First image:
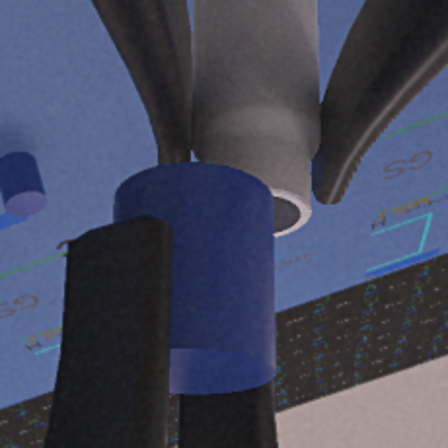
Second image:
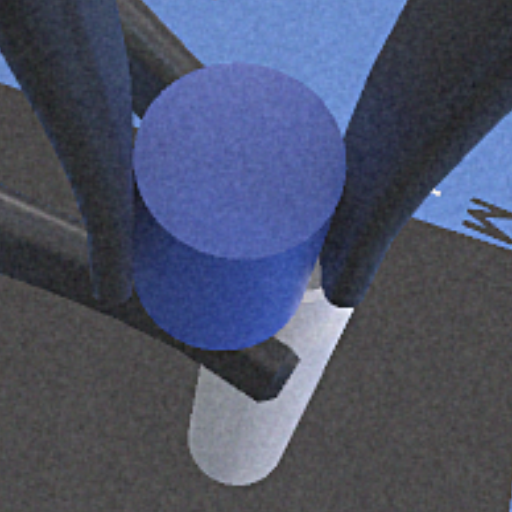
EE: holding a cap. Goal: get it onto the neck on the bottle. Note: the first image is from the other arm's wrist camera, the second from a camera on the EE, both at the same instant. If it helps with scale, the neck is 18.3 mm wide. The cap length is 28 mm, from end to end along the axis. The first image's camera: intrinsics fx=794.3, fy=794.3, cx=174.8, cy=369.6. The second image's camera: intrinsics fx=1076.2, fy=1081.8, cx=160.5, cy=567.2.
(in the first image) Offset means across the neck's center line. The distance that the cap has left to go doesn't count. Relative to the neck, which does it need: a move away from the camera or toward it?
away
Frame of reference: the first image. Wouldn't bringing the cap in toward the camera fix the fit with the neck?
No
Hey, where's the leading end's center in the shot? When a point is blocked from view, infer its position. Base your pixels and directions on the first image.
(193, 202)
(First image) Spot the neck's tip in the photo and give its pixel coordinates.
(255, 216)
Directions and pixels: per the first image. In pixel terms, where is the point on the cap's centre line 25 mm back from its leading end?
(190, 354)
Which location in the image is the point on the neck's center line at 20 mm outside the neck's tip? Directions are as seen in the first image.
(256, 330)
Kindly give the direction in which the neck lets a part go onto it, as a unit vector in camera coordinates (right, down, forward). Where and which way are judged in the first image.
[0.02, -0.96, 0.27]
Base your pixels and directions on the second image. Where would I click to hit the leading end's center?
(220, 268)
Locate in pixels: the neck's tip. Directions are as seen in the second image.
(300, 242)
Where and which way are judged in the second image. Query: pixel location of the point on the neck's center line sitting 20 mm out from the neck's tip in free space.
(325, 167)
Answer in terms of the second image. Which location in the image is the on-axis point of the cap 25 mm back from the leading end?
(237, 173)
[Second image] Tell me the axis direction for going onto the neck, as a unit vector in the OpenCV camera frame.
[-0.03, 0.18, 0.98]
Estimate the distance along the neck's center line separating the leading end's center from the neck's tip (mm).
1.5 mm
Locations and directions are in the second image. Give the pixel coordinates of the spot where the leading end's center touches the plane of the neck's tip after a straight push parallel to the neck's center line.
(219, 272)
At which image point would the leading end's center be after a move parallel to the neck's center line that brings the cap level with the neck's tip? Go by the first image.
(193, 193)
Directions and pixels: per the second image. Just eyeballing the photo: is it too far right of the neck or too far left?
It's too far left.
